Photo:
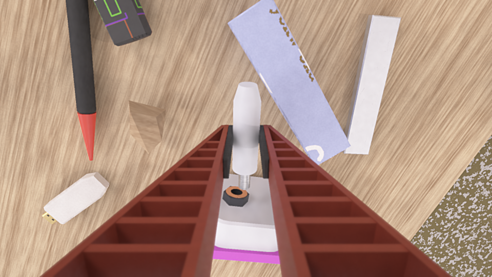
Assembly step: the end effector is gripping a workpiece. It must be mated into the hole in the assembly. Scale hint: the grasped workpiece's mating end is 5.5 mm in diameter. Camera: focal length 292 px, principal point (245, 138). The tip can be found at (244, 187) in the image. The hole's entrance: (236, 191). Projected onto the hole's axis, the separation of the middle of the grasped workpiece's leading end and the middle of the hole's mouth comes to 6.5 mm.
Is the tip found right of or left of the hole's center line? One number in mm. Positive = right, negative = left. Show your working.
Tip at (244, 187), hole at (236, 191)
Gap along the axis ≈ 6.5 mm
Pushed straight in, it lands at (241, 199)
Its miss has a component of 6.4 px right
Scale that way ≈ 2.03 px/mm
Offset = 6.4 / 2.03 = 3.2 mm
=> +3.2
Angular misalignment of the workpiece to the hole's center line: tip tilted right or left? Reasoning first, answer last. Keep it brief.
Tip at (244, 187)
50 mm back along its center line: (247, 85)
If it were straight, that would be at (263, 83)
The difference has a component of 14.4 px left
At about 2.46 px/mm, that's 14.4 / 2.46 = 5.9 mm
Its rear end leans asin(5.9 / 50) = 7° that way, so its tip points right
=> Right
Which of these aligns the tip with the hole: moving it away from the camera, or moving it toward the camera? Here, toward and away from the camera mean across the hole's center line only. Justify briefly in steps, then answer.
Tip at (244, 187), hole at (236, 191)
Gap along the axis ≈ 6.5 mm
Pushed straight in, it lands at (241, 199)
Its miss has a component of 6.3 px toward the camera
Scale that way ≈ 1.06 px/mm
Offset = 6.3 / 1.06 = 5.9 mm
=> Away
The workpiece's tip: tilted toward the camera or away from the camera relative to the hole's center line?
Away
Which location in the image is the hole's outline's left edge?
(230, 190)
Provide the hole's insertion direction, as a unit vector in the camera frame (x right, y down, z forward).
[-0.16, 0.93, 0.34]
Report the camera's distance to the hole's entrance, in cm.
14.9 cm
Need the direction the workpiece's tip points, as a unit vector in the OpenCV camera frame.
[-0.03, 0.88, 0.47]
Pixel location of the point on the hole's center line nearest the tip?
(238, 180)
